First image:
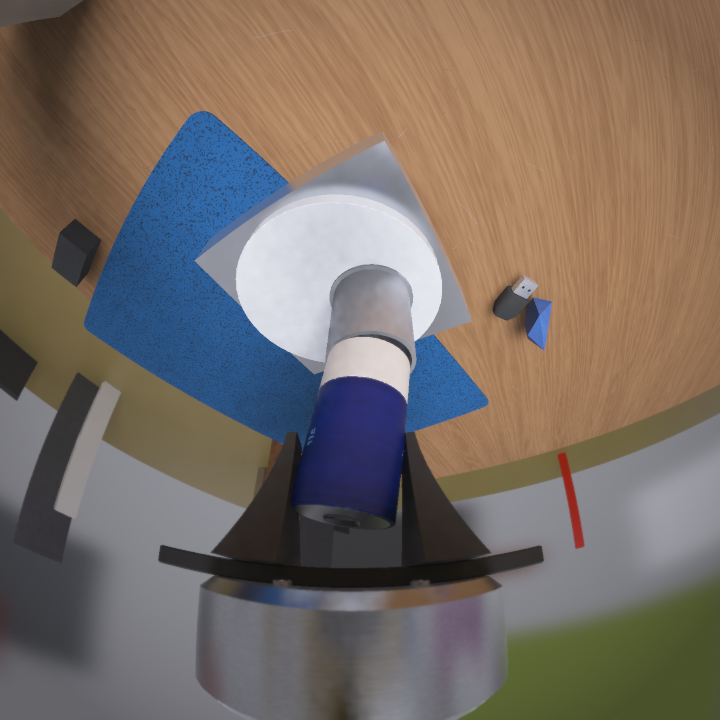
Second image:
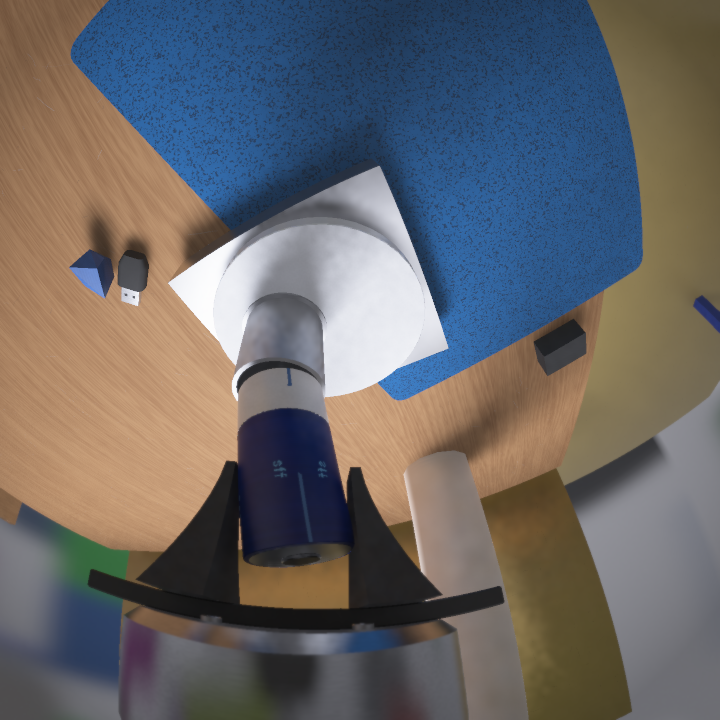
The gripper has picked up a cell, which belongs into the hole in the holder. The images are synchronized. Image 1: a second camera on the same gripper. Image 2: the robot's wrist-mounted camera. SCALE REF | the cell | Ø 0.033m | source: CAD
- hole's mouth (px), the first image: [370, 362]
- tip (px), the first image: [368, 364]
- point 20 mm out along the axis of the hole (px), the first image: [370, 405]
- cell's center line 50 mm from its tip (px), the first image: [347, 486]
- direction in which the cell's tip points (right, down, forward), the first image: [0.15, -0.75, 0.65]
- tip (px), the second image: [280, 397]
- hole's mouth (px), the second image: [278, 392]
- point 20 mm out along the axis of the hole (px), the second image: [275, 435]
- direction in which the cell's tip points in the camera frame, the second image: [-0.22, -0.67, 0.71]
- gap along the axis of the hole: 0.0019 m
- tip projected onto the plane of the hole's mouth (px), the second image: [280, 393]
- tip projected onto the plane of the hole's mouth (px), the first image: [368, 361]

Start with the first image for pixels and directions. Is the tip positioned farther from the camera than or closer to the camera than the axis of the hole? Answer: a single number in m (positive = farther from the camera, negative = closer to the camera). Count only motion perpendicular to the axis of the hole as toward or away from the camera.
-0.0008

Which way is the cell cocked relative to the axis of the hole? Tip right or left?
right

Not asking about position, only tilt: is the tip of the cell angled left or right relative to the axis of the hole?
right

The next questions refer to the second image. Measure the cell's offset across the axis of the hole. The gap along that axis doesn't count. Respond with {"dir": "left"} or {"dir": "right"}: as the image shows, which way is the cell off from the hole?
{"dir": "right"}

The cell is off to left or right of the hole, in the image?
Right

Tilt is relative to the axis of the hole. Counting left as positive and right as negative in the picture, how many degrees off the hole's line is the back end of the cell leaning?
-7°
